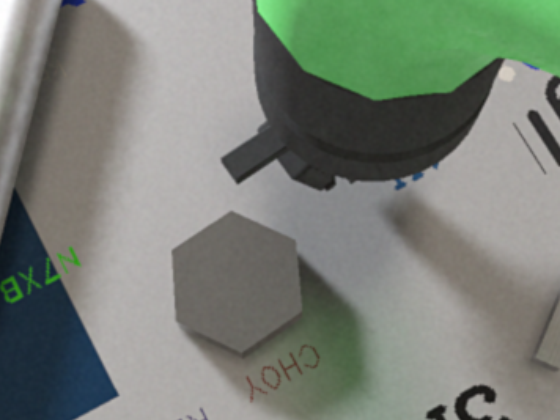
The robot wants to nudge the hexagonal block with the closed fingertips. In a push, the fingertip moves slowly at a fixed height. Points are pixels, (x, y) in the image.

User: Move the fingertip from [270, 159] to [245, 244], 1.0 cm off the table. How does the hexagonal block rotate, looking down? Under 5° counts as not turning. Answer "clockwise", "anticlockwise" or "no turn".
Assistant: no turn
